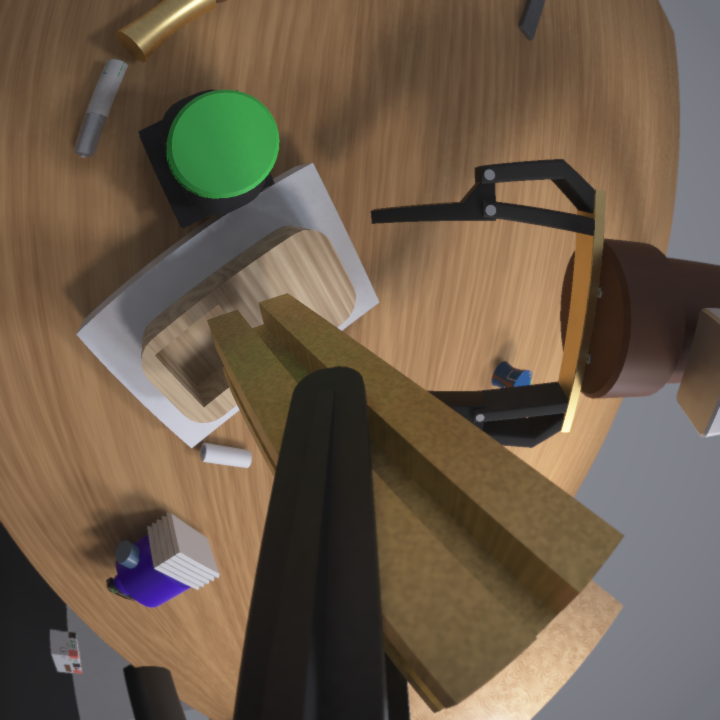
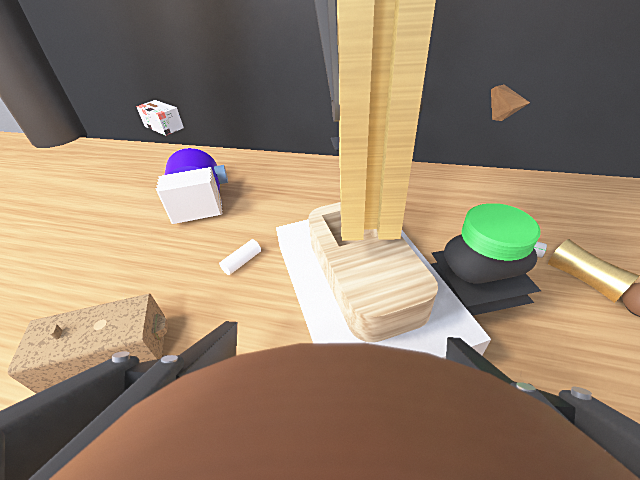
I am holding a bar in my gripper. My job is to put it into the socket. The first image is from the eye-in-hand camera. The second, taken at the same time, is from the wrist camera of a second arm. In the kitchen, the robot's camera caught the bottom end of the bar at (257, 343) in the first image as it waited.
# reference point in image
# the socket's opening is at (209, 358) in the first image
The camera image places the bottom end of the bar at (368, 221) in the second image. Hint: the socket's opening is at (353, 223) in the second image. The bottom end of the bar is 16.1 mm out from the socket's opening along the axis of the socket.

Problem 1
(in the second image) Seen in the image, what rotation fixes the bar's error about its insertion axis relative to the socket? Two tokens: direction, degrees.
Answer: anticlockwise 19

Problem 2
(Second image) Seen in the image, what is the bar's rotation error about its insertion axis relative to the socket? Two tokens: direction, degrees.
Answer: clockwise 19

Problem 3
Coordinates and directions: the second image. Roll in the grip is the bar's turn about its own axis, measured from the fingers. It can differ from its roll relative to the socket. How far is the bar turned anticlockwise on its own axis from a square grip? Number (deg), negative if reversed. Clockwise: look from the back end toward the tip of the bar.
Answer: -5
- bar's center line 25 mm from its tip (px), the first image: (281, 373)
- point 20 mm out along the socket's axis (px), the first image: (219, 381)
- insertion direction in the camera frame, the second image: [0.05, 0.74, 0.67]
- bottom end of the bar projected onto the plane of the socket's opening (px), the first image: (246, 329)
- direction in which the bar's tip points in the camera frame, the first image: [-0.49, -0.39, 0.78]

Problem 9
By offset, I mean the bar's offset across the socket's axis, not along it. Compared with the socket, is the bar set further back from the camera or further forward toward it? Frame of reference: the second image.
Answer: Further forward

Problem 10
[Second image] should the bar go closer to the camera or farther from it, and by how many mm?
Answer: farther from the camera, 17 mm
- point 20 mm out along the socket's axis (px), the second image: (354, 197)
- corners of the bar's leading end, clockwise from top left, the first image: (206, 320), (287, 293), (302, 364), (231, 392)
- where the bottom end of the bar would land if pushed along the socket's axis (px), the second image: (367, 243)
